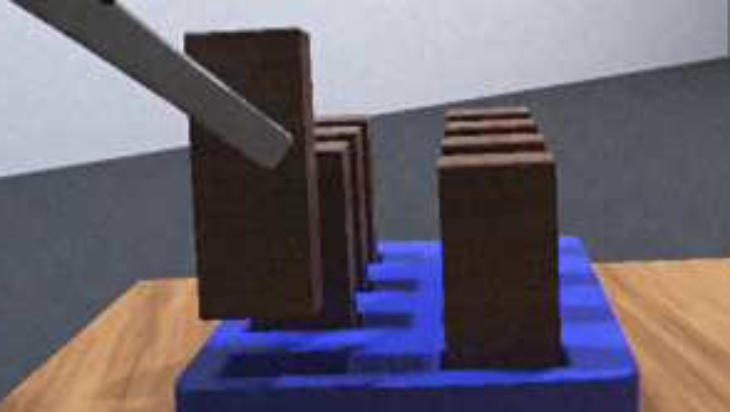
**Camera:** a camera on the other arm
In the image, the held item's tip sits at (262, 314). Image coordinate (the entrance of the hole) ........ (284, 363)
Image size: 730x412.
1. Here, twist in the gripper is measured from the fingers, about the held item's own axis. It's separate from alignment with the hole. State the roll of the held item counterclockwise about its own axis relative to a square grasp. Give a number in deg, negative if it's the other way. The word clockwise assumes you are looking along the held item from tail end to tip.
-10
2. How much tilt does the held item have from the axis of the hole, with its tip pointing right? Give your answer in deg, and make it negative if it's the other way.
-1
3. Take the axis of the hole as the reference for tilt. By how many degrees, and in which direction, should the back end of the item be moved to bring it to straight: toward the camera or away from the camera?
5°, toward the camera
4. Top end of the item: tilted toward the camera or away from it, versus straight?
Away
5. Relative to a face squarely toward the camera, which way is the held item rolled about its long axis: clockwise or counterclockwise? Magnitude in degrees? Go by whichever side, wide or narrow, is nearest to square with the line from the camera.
10° clockwise
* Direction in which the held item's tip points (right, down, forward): [0.04, 1.00, 0.08]
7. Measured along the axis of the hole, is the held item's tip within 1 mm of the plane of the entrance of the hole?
No
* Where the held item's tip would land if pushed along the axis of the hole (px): (266, 364)
